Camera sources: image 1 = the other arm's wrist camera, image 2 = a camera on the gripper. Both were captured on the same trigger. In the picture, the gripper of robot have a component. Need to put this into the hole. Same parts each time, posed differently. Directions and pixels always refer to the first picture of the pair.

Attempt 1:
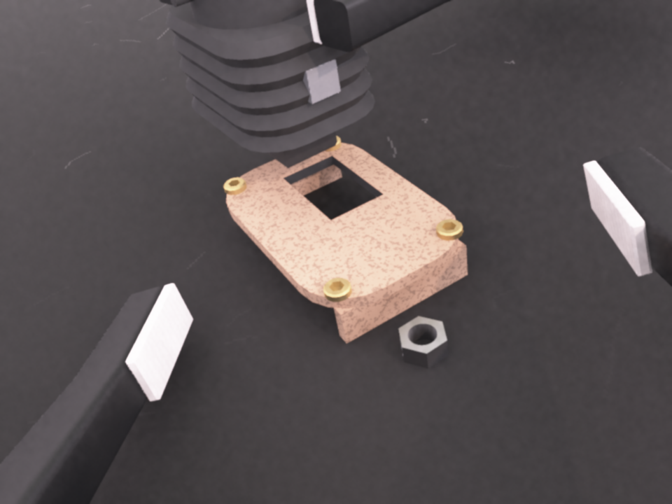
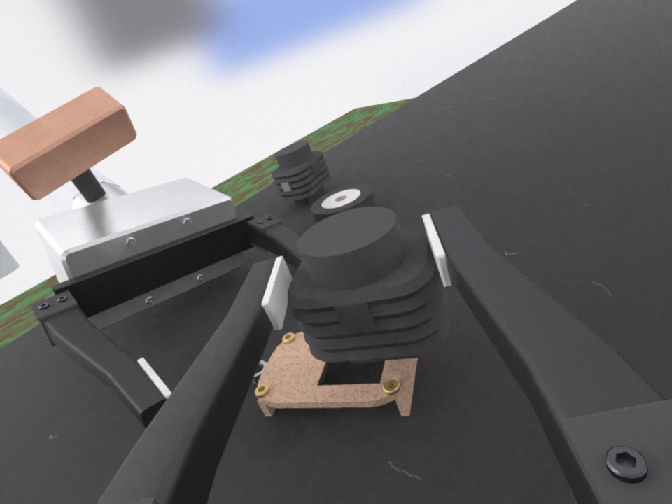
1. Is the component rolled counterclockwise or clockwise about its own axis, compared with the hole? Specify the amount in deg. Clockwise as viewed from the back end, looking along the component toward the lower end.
3° counterclockwise
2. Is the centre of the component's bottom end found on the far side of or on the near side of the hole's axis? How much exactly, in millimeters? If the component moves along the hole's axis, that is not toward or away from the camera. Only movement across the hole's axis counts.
13.9 mm to the far side
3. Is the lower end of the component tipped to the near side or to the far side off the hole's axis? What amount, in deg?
1° to the near side
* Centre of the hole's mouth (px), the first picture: [331, 185]

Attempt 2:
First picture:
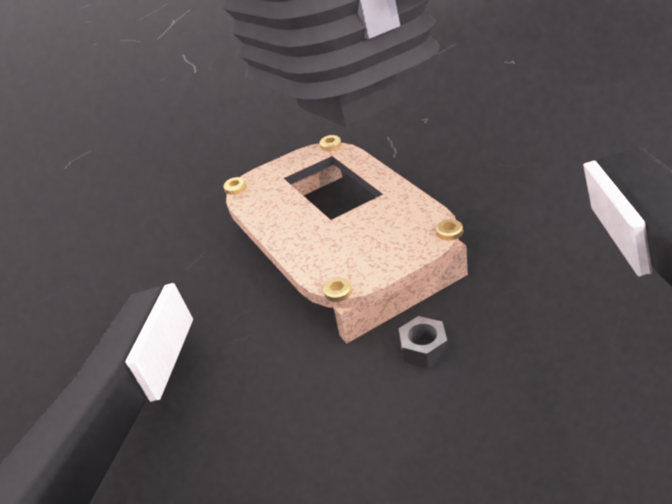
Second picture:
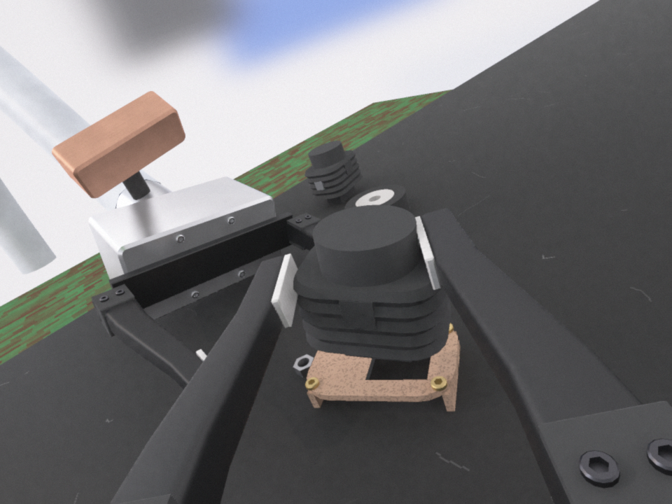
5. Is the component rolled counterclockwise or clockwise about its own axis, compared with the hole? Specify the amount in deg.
0°
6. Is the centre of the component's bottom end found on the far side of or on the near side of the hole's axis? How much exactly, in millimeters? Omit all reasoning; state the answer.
4.4 mm to the far side
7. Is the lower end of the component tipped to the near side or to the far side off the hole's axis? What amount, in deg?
8° to the near side
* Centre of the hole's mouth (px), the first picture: [331, 185]

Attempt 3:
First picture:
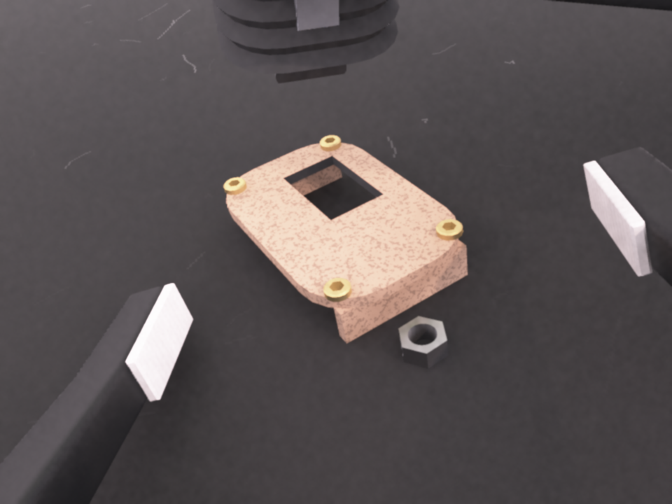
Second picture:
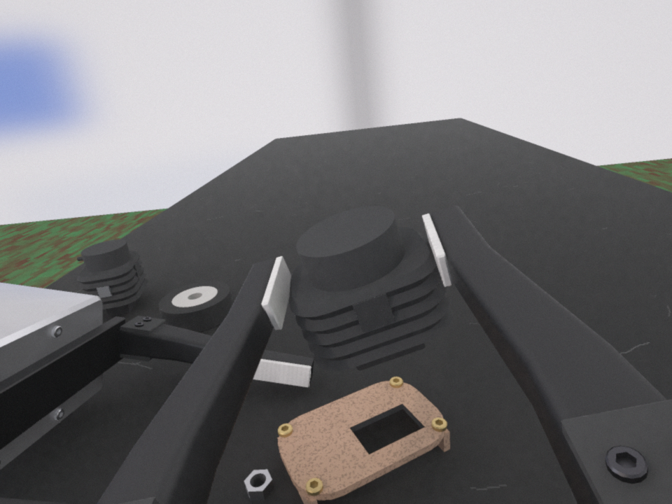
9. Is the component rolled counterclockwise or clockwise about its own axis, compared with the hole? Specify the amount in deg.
20° clockwise
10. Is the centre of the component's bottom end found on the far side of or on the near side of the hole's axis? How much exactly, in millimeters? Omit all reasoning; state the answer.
2.9 mm to the far side
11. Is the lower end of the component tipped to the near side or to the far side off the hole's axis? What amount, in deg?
13° to the far side
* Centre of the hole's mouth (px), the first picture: [331, 185]
